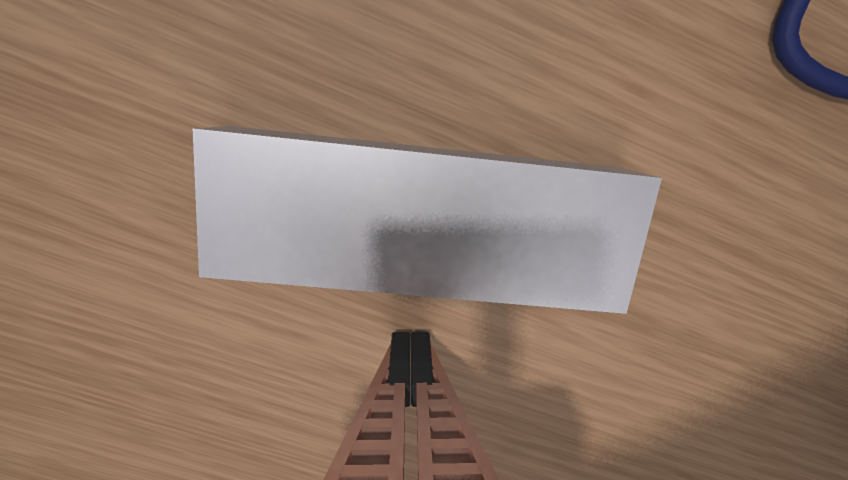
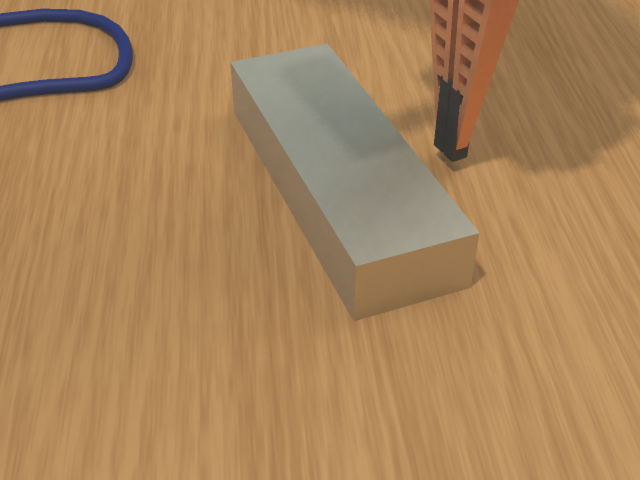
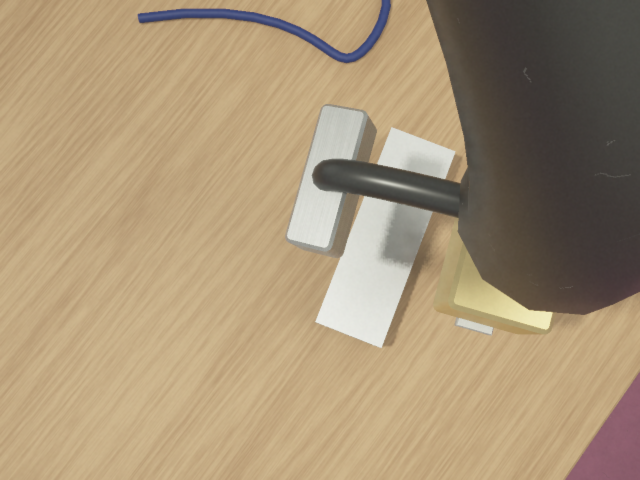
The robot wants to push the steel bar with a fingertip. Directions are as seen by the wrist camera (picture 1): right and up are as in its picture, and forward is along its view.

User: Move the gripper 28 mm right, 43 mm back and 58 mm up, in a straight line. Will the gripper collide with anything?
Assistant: Yes

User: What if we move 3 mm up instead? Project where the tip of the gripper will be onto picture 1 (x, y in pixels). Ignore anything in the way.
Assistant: (410, 331)

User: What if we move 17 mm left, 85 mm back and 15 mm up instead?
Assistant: (301, 370)
